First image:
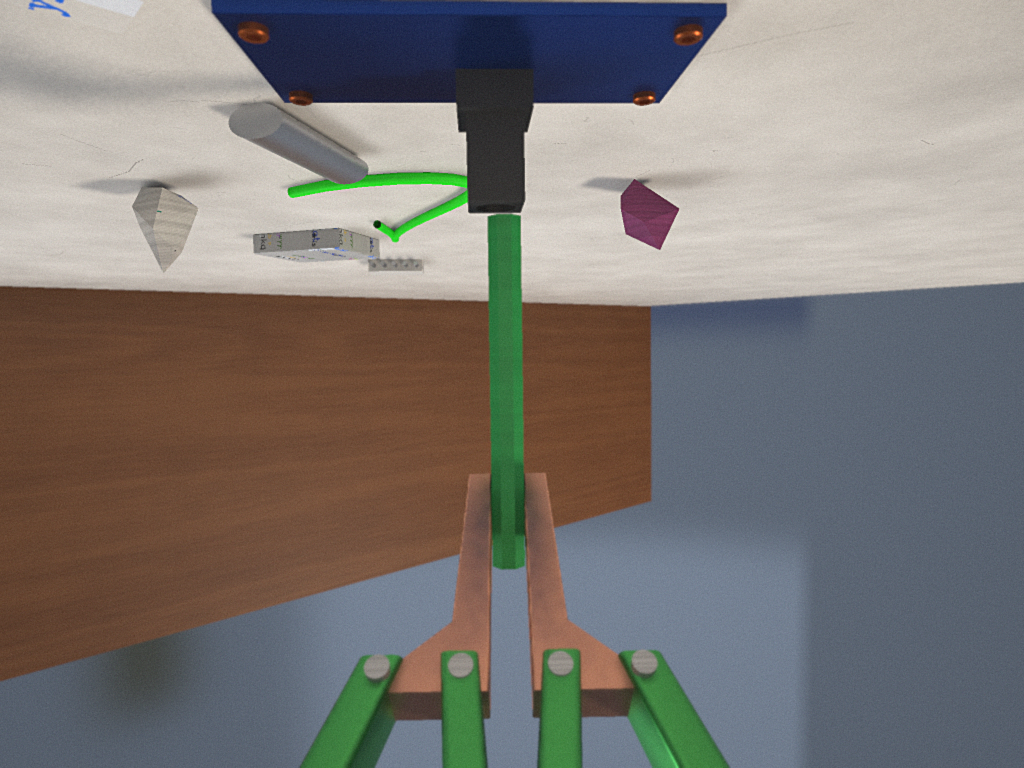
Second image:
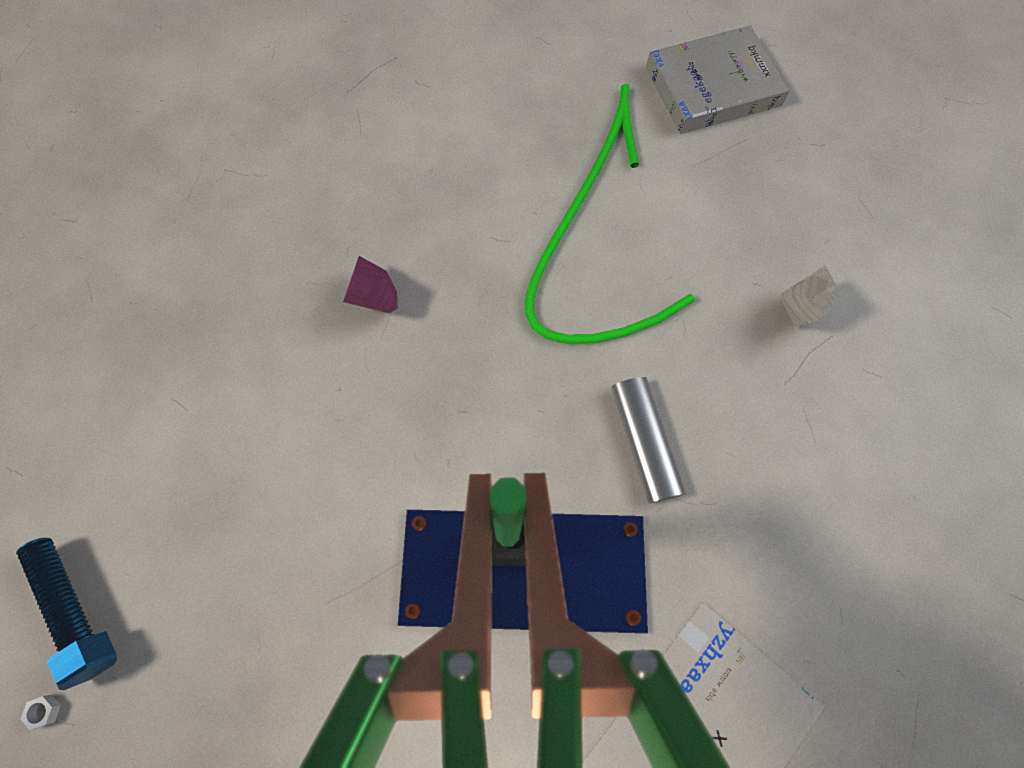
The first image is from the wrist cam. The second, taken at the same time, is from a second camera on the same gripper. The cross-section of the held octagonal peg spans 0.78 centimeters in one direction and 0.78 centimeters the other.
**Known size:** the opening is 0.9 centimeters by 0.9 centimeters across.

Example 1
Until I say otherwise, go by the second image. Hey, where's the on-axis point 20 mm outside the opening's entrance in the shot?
[513, 528]
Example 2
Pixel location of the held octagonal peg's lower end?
[507, 534]
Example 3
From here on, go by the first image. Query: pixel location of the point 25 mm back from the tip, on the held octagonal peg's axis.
[505, 323]
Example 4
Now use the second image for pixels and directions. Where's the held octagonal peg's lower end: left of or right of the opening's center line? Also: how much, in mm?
2.0 mm left
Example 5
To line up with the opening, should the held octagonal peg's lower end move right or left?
Right
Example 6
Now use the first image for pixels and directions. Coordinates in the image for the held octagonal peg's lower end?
[504, 217]
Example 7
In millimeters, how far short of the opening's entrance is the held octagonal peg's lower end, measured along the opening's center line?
2.1 mm
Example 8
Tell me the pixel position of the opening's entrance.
[495, 208]
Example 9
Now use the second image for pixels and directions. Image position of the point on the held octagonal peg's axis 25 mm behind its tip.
[507, 526]
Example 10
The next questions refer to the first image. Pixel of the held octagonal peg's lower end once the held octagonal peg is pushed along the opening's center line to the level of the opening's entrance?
[503, 208]
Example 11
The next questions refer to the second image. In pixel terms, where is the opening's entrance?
[513, 535]
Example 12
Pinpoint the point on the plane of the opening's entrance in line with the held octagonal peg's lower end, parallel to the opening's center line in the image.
[507, 535]
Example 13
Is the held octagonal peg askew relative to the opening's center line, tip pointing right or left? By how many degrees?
0°
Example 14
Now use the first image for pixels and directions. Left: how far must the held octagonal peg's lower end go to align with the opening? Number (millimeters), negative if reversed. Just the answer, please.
2.0
